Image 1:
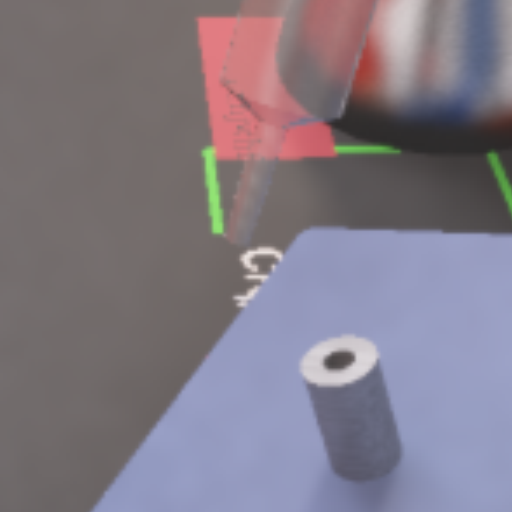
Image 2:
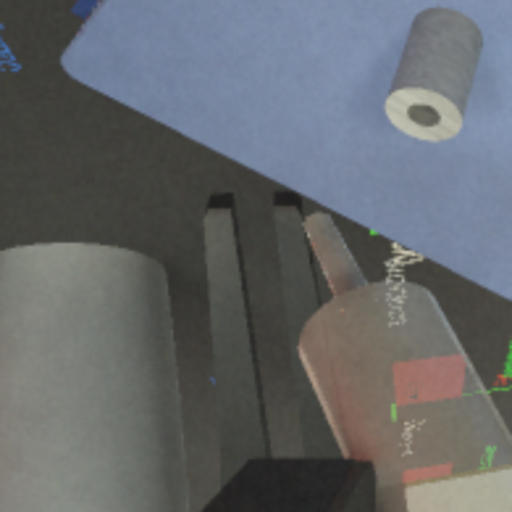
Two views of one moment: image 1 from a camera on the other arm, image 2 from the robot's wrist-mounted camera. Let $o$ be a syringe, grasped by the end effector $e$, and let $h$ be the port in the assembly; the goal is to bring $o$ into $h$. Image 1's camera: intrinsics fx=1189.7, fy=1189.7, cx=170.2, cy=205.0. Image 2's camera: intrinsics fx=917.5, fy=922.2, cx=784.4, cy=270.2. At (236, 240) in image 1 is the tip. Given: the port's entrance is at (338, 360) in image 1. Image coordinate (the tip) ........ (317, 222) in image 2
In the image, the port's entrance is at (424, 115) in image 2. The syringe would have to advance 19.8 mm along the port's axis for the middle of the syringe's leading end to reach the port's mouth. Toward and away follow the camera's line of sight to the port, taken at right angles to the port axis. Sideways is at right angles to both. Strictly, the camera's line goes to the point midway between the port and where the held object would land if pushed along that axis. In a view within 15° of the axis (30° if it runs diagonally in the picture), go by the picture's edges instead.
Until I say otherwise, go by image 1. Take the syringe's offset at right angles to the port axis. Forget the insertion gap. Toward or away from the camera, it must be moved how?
Toward the camera
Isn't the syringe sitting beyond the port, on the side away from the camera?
Yes
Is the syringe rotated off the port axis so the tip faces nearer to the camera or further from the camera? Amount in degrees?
Nearer, 10°
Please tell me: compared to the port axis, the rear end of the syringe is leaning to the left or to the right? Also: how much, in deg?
Right, 32°
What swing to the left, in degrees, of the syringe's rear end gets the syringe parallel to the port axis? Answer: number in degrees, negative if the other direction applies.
32
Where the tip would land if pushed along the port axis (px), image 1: (278, 373)
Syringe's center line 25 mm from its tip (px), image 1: (299, 33)
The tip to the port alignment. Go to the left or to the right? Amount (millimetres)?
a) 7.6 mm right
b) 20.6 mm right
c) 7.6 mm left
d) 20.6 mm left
a
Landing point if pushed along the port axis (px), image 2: (361, 99)
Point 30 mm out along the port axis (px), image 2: (365, 310)
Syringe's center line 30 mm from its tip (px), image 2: (415, 418)
